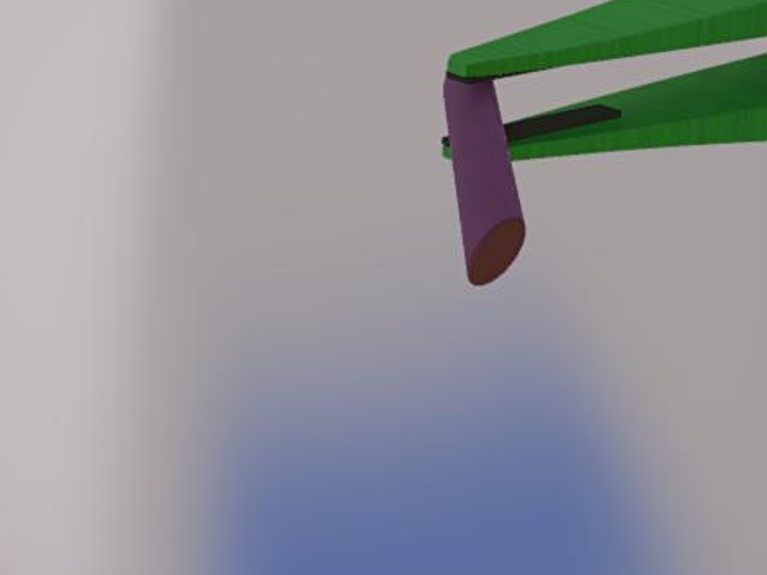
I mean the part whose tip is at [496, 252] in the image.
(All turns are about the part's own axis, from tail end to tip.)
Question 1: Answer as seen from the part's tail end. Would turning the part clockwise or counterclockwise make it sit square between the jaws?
Clockwise

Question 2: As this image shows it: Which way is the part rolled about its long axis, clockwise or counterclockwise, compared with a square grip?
Clockwise

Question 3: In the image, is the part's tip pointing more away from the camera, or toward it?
Toward
